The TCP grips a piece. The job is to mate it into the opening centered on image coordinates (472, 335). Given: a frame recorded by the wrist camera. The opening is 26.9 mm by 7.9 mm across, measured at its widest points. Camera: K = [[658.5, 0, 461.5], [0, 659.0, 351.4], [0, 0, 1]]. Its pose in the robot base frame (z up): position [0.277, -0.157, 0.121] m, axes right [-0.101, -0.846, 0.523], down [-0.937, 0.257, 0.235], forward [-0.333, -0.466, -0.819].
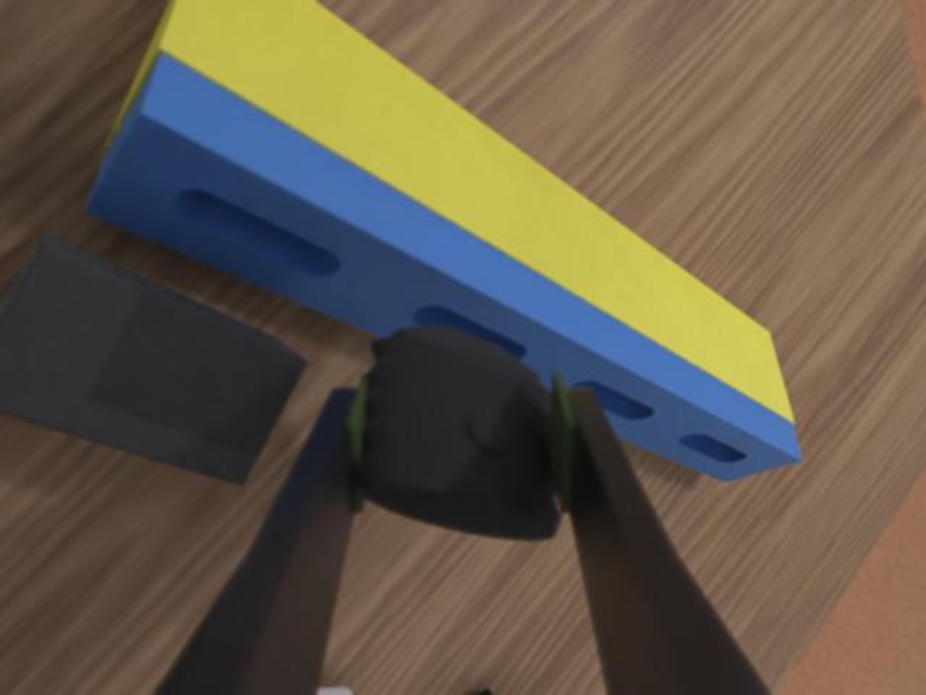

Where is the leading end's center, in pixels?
(467, 341)

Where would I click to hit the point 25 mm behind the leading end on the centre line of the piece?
(464, 482)

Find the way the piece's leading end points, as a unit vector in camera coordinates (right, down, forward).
[0.03, -0.80, 0.60]

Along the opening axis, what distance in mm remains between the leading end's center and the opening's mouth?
11.4 mm

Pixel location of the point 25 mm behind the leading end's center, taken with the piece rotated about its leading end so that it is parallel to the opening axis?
(468, 490)

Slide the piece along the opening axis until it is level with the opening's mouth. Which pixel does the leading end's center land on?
(467, 283)

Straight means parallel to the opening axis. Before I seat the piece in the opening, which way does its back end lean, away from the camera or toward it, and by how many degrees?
Toward the camera, by 7 degrees.

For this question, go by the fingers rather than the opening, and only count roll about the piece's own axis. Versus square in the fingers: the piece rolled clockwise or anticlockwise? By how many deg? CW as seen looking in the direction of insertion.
Clockwise, 30°

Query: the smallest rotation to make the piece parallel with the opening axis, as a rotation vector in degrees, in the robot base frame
[1, -5, 4]

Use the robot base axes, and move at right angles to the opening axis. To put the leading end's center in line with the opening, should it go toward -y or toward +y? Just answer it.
-y

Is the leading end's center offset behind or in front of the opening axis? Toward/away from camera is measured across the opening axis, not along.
In front

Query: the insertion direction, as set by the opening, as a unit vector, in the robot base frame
[0.64, -0.46, -0.62]

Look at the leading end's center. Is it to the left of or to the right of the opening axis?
Left

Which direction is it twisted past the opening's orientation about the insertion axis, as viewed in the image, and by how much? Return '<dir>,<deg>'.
counterclockwise,11
